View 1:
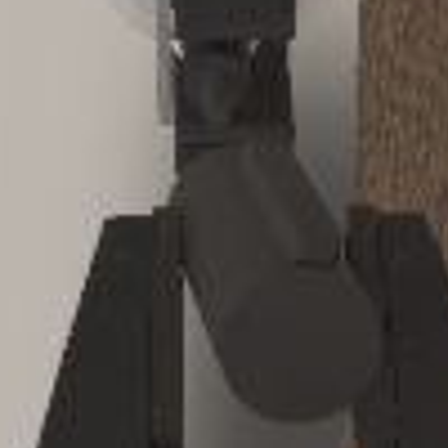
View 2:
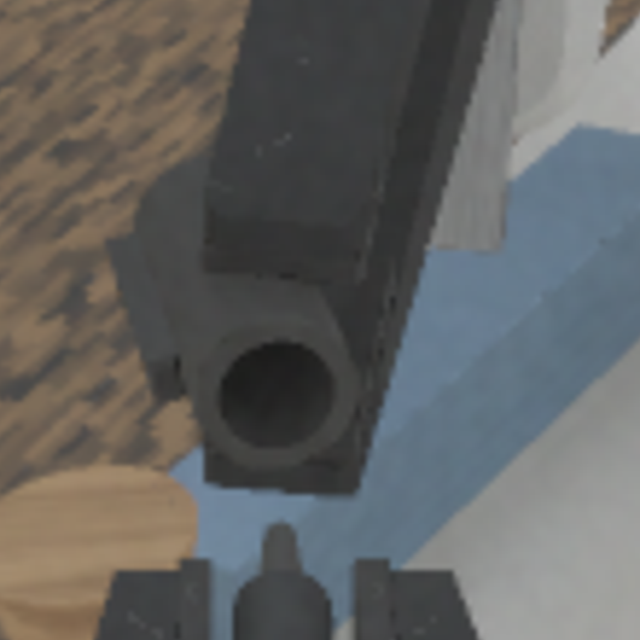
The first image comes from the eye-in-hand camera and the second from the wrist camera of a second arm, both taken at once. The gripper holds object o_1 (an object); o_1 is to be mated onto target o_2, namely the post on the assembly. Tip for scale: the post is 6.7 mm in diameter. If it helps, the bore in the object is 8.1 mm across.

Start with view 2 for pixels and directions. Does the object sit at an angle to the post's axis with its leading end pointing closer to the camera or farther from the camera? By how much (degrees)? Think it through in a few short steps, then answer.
Leading end at [276, 395]
20 mm back along its center line: [230, 282]
If it were straight, that would be at [271, 248]
The difference has a component of 29.2 px farther from the camera
At about 11.7 px/mm, that's 29.2 / 11.7 = 2.5 mm
Its rear end leans asin(2.5 / 20) = 7° that way, so its leading end points closer to the camera
Final answer: 7° closer
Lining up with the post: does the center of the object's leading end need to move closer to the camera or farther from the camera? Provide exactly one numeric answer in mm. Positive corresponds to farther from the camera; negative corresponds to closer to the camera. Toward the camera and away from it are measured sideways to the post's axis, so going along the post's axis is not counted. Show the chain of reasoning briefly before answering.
View 2: leading end at [276, 395], post at [279, 534]
View 1: leading end at [234, 211], post at [216, 118]
Let g be the gap along the axis, d the offset away from view 2's camera, and s the offset to the right in view 2
s ≈ 0.2 mm
In view 2 it looks 9.5 mm out along the axis: 0.58 g - 0.81 d = 9.5
In view 1 it looks 1.3 mm across the axis (right is positive): 1.0 d - 0.06 s = 1.3
Solving: g = 18.2 mm, d = 1.3 mm
Final answer: -1.3
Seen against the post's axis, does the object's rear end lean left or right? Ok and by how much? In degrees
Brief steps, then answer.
Leading end at [276, 395]
20 mm back along its center line: [230, 282]
If it were straight, that would be at [271, 248]
The difference has a component of 42.7 px left
At about 13.52 px/mm, that's 42.7 / 13.52 = 3.2 mm
Its rear end leans asin(3.2 / 20) = 9° that way, so its leading end points right
Final answer: 9° left
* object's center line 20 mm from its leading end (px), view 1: [274, 293]
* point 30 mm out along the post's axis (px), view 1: [221, 277]
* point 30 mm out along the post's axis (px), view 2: [270, 290]
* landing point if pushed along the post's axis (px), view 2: [282, 551]
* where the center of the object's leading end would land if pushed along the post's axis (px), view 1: [231, 120]
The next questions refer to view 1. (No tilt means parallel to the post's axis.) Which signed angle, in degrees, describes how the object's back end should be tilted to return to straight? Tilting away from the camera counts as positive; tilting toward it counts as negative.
+9°
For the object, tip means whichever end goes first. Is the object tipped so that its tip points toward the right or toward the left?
Its tip points toward the left.
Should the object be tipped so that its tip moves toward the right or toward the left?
Its tip should move toward the right.
